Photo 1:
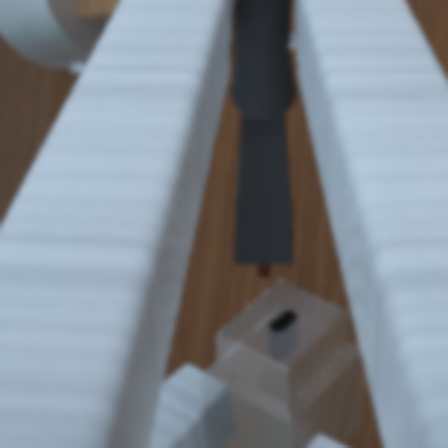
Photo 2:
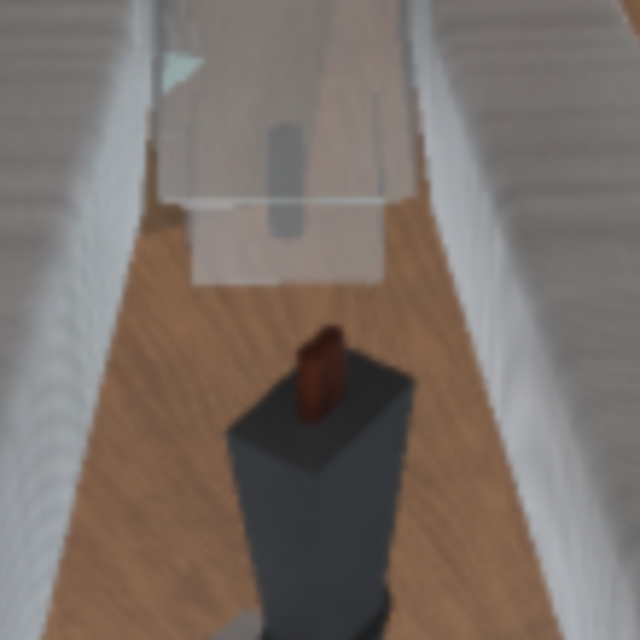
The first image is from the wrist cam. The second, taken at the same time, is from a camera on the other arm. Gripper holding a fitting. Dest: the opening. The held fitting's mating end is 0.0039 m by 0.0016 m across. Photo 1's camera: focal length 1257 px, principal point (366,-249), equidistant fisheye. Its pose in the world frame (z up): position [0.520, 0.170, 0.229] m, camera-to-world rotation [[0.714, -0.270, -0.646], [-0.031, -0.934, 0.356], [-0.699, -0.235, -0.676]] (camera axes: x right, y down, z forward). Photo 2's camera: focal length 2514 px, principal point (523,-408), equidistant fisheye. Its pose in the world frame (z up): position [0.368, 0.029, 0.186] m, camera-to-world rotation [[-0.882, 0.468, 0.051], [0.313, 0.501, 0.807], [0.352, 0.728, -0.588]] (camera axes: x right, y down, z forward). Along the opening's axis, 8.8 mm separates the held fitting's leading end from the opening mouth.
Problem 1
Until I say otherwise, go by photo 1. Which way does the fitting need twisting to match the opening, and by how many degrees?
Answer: Clockwise, 37.2°
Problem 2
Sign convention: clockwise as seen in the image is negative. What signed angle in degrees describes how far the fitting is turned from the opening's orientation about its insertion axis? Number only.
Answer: 37.2
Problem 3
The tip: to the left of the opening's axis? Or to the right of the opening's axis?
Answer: Left
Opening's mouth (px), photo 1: (283,321)
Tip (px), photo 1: (264,267)
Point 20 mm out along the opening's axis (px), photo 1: (281,194)
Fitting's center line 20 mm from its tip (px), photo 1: (263,130)
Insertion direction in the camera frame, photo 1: [-0.03, 0.95, 0.31]
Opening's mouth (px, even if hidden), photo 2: (287,216)
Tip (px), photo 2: (320,343)
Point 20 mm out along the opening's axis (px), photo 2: (294,465)
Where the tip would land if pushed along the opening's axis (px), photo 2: (318,228)
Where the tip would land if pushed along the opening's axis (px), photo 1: (265,320)
